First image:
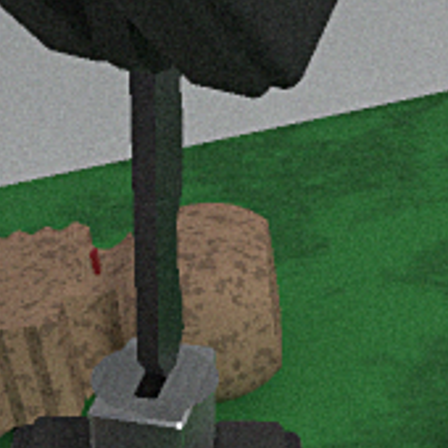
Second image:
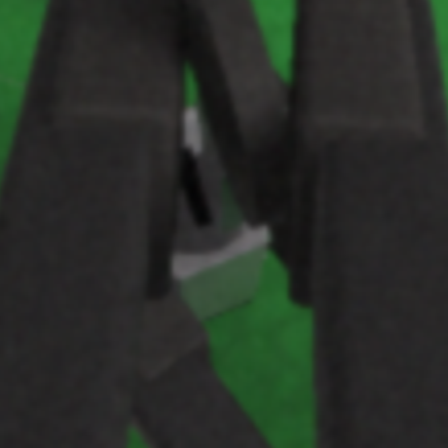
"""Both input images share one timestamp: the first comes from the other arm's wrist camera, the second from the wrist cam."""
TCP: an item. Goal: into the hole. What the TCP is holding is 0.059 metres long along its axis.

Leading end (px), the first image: (161, 368)
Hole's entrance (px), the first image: (154, 377)
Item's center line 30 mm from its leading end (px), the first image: (157, 93)
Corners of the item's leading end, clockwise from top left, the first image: (155, 360), (175, 364), (168, 375), (147, 372)
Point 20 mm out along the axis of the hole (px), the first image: (152, 212)
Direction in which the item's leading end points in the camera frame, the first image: [-0.01, 0.85, 0.52]
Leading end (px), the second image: (218, 198)
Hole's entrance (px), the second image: (194, 186)
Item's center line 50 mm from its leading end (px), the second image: (225, 42)
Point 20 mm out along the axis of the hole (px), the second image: (196, 137)
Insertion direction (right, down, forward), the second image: [-0.07, 0.36, 0.93]
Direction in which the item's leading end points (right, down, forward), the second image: [-0.05, 0.37, 0.93]
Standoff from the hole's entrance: 3.1 mm
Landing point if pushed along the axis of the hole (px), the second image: (217, 205)
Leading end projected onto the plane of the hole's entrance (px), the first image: (162, 392)

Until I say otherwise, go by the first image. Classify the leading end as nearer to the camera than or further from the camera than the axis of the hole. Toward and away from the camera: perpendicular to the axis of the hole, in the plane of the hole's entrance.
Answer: Nearer

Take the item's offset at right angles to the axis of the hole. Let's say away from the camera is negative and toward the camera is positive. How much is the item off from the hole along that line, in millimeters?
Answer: +3.1 mm

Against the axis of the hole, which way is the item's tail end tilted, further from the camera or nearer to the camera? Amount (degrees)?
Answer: Further, 1.1°

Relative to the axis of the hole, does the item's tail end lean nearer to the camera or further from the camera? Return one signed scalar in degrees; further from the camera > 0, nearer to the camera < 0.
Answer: 1.1

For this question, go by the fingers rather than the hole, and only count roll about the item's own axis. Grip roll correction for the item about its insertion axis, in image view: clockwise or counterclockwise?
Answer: clockwise

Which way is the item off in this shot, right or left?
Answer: It's off to the right.

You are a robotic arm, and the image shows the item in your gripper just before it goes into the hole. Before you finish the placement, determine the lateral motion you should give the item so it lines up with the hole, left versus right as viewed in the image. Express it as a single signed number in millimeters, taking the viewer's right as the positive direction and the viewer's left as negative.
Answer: -0.8 mm
